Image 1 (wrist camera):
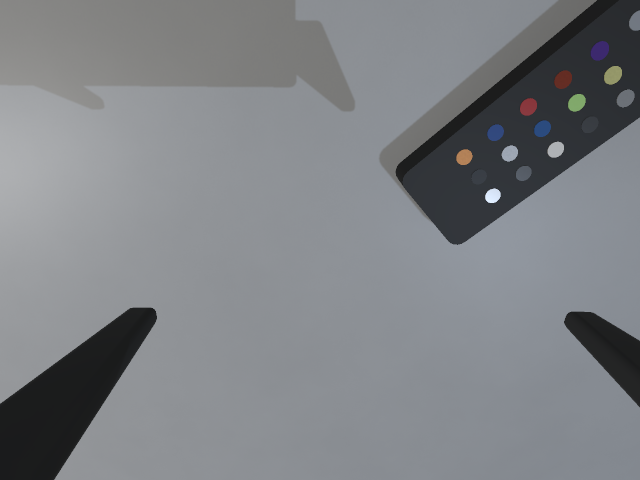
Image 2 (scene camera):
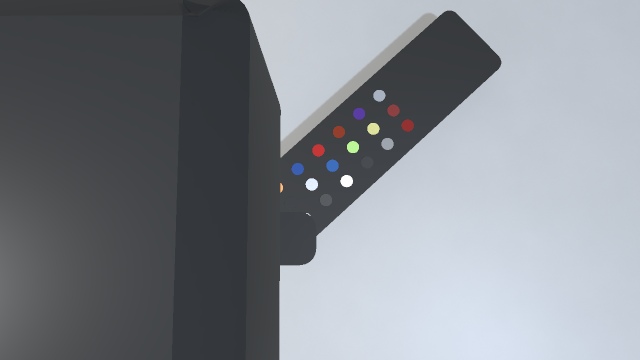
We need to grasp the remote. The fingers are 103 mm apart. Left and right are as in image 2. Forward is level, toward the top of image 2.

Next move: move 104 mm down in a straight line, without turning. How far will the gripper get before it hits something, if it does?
About 92 mm
